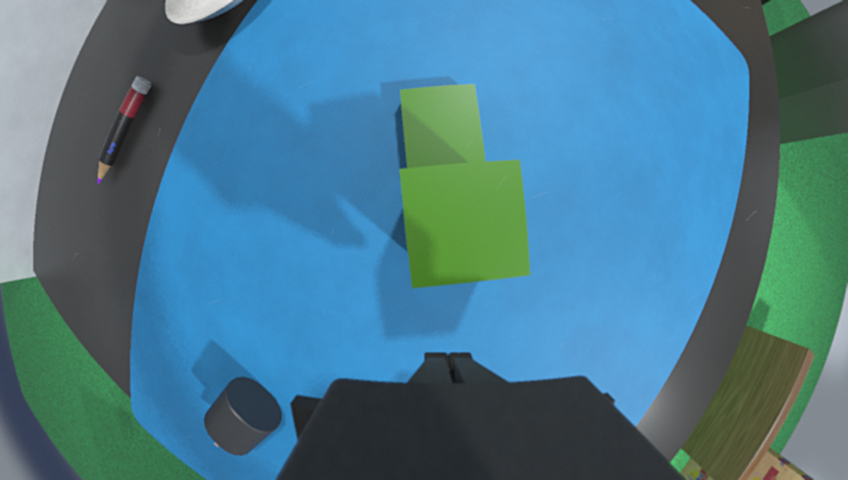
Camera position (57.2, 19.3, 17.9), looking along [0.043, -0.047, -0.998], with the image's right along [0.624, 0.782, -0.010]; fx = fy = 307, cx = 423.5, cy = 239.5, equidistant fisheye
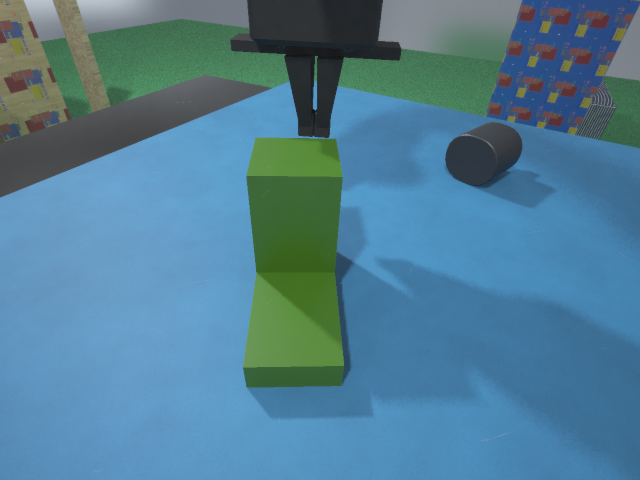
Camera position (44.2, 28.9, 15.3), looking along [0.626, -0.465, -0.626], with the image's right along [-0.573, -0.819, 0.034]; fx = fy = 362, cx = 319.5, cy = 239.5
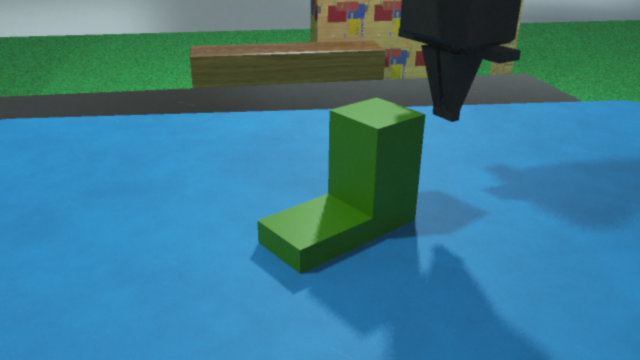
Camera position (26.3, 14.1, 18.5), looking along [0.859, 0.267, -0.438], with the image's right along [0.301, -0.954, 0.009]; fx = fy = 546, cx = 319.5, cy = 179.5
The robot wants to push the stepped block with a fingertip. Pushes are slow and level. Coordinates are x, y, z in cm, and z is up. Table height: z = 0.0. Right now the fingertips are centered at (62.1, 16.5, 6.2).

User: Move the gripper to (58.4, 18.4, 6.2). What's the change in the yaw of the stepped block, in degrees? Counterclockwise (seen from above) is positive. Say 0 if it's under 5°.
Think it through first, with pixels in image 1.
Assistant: The push goes from (447, 359) to (428, 260).
In image 1, it goes mostly up.
The center of mass is at (453, 199). Projected to the push's height, it's at (460, 193).
The push's line passes left of the center of mass.
Pushing up, left of the center of mass, turns it clockwise.
Answer: -9

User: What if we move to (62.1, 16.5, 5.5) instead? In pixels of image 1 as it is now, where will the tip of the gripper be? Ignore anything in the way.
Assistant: (446, 352)
